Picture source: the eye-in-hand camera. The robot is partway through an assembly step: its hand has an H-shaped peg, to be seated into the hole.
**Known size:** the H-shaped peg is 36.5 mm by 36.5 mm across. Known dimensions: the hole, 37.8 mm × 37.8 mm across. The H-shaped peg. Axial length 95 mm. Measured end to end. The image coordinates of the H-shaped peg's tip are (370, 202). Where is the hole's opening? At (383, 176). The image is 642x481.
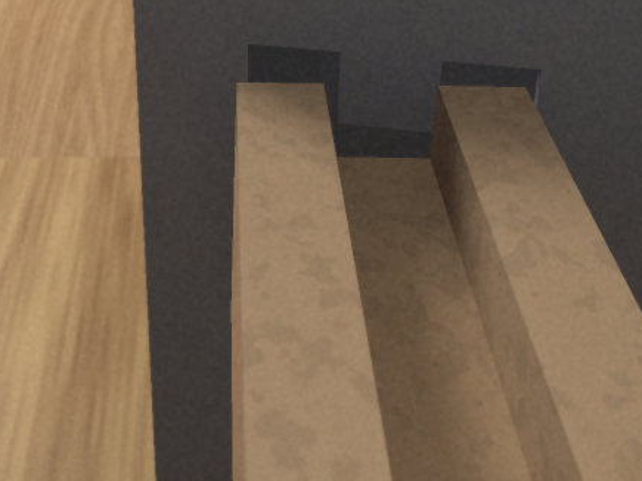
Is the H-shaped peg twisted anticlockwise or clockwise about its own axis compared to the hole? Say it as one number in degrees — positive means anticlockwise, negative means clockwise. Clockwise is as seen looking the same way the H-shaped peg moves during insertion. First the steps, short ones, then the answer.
Across its tip, its midline runs from (233, 200) to (507, 205)
Matched to the hole, that would run from (233, 202) to (508, 202)
So it's rolled about 1° clockwise
Answer: -1
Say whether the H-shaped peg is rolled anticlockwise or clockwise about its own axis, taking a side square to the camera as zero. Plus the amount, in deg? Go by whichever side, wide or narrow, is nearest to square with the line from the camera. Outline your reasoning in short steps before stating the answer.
Across its tip, its midline runs from (233, 200) to (507, 205)
Square to the camera, that would run from (236, 226) to (508, 178)
So it's rolled about 14° clockwise
Answer: clockwise, 14°
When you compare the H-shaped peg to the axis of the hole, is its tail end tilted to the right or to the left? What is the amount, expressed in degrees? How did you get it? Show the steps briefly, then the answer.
Tip at (370, 202)
30 mm back along its center line: (408, 384)
If it were straight, that would be at (354, 378)
The difference has a component of 54.5 px to the right
At about 9.66 px/mm, that's 54.5 / 9.66 = 5.6 mm
Its tail end leans asin(5.6 / 30) = 11° that way, so its tip points to the left
Answer: right, 11°
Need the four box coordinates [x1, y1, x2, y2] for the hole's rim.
[248, 46, 540, 299]
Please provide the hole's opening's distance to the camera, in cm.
14.6 cm
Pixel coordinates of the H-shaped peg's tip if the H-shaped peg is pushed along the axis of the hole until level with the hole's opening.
(372, 177)
